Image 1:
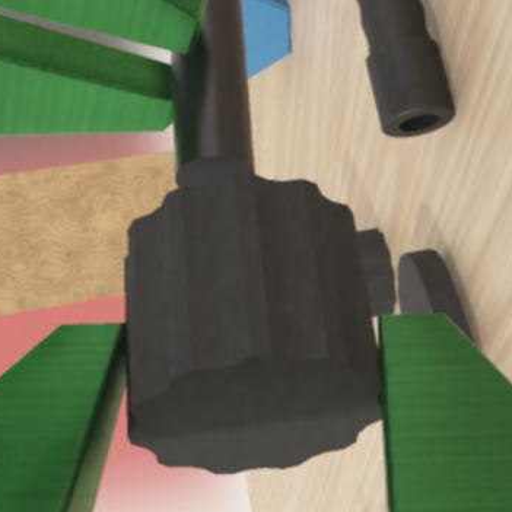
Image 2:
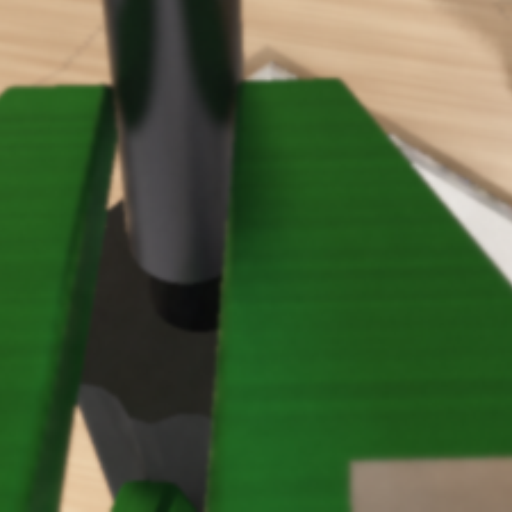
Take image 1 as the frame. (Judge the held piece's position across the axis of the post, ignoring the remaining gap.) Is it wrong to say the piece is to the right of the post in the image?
No
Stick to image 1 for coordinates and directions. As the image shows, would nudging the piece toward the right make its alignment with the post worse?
Yes
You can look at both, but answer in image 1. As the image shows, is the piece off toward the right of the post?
Yes
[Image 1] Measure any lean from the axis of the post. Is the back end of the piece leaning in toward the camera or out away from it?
toward
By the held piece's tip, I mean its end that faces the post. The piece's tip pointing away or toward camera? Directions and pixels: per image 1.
away
